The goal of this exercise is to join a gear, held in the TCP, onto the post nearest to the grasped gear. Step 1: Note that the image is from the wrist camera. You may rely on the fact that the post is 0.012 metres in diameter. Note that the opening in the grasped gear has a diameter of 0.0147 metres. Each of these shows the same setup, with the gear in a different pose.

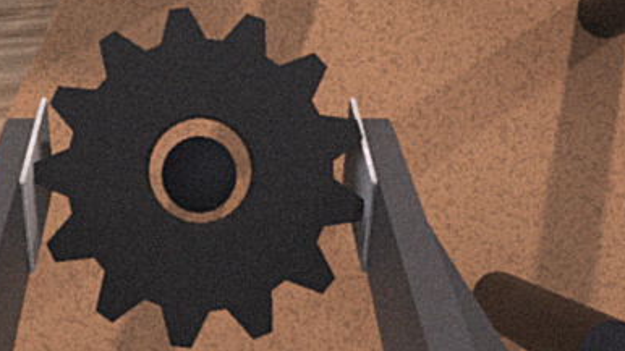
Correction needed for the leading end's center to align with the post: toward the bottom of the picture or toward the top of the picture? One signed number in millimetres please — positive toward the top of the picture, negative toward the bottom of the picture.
-0.8

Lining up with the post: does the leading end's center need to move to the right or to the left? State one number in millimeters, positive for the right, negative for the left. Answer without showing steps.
-0.6

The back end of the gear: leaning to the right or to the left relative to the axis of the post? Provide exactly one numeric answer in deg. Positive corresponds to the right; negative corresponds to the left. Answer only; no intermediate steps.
+2

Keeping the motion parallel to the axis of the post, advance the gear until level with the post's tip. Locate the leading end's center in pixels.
[202, 169]

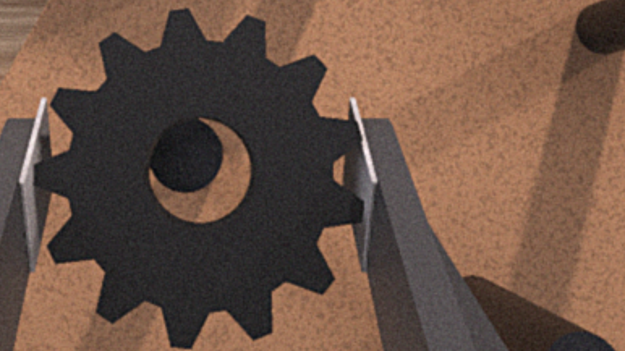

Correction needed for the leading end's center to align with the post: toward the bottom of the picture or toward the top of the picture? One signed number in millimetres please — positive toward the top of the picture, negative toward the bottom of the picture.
+2.1

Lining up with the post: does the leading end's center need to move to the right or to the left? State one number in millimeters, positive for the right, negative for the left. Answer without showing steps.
-2.7

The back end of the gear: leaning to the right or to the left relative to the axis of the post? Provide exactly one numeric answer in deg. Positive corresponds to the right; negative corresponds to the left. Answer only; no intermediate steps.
+2

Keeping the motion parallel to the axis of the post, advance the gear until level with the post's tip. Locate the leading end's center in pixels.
[202, 168]

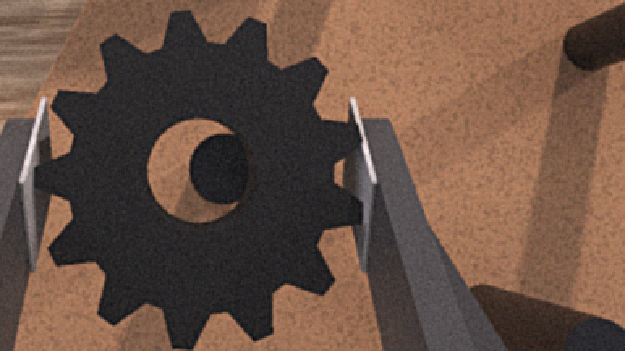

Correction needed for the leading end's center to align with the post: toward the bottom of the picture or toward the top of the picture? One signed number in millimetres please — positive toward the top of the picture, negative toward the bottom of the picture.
+1.0

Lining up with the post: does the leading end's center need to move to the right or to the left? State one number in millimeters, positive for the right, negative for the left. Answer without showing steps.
+4.4

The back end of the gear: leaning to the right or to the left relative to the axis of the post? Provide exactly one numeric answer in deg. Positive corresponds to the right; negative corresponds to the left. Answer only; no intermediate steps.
+1

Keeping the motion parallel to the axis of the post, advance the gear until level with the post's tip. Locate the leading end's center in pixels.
[198, 174]

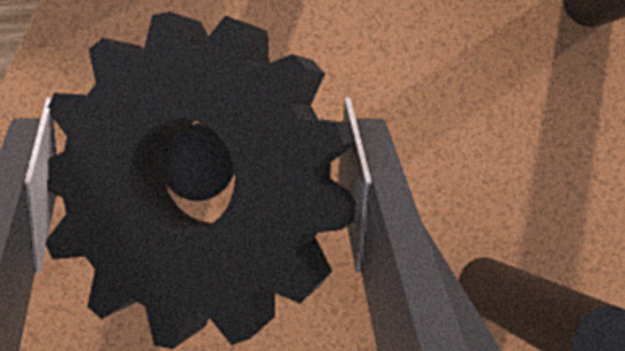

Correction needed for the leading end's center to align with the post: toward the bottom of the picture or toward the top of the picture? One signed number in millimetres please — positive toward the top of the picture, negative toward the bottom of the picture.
+1.0

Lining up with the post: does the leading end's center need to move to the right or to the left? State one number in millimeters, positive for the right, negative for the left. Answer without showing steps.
-2.1

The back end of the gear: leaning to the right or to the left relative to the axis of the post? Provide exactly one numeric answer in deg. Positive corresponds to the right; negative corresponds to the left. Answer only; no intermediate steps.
-19

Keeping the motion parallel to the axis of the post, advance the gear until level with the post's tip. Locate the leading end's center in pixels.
[210, 168]

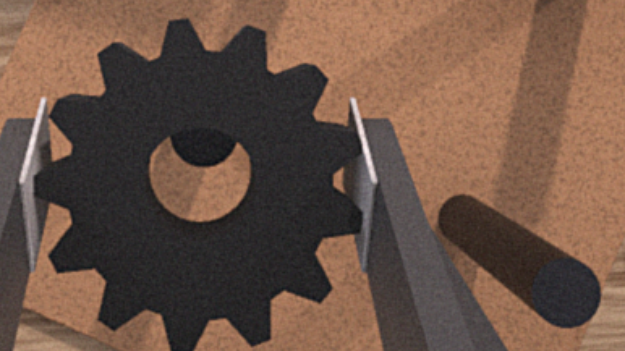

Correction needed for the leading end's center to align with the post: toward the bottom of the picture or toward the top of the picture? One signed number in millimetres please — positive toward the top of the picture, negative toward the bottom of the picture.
+2.5

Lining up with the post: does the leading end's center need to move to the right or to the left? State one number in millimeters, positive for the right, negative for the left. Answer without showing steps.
+0.7

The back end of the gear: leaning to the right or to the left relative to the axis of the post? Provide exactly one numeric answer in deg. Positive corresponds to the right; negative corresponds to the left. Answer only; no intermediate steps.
0

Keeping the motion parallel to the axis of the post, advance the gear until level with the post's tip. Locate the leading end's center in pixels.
[199, 147]

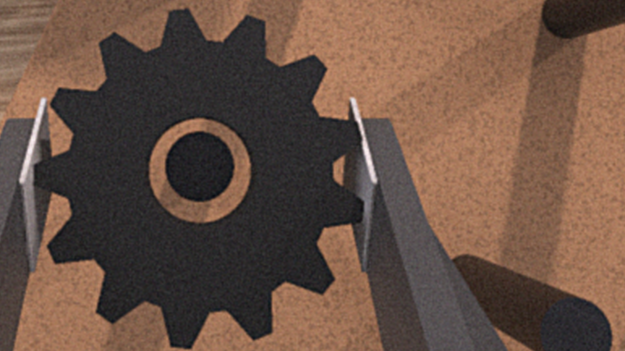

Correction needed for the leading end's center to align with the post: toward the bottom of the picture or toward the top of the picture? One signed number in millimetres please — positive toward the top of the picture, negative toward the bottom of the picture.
0.0

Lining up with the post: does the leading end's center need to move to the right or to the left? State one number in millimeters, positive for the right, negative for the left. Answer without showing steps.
0.0

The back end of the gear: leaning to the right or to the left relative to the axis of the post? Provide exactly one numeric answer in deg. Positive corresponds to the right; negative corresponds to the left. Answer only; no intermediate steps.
0

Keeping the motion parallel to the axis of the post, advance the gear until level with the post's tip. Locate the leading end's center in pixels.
[199, 166]

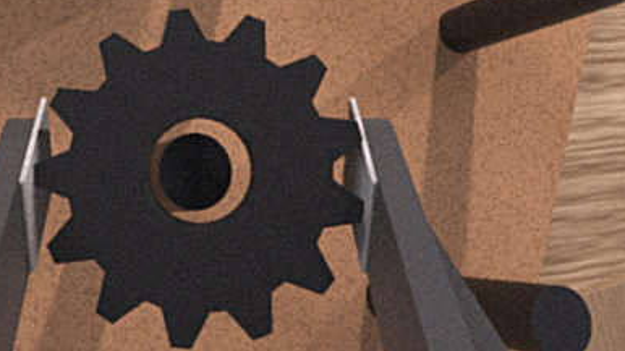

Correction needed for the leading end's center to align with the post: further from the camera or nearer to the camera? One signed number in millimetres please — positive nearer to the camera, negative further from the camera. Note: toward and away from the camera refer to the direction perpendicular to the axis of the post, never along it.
-2.2

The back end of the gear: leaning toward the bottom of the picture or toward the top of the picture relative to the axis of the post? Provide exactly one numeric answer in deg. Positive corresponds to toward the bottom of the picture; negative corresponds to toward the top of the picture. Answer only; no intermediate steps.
+2

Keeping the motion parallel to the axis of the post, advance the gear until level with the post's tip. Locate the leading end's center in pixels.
[182, 173]

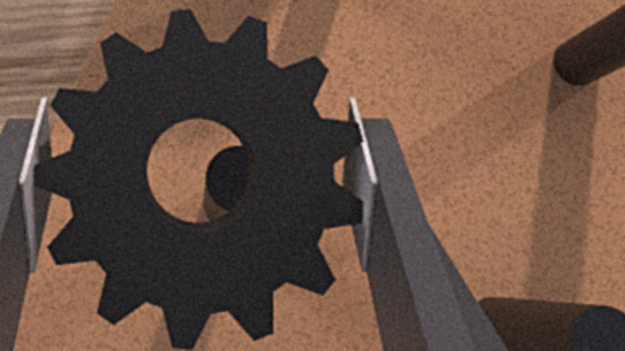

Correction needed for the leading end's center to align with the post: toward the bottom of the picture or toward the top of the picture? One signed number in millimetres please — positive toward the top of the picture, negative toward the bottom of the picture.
+2.0

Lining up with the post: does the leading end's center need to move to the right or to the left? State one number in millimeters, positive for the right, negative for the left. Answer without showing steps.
+7.2

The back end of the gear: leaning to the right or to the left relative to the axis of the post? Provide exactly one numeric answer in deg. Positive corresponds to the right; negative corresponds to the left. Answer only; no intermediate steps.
+2

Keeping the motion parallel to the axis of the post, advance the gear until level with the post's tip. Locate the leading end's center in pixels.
[198, 189]
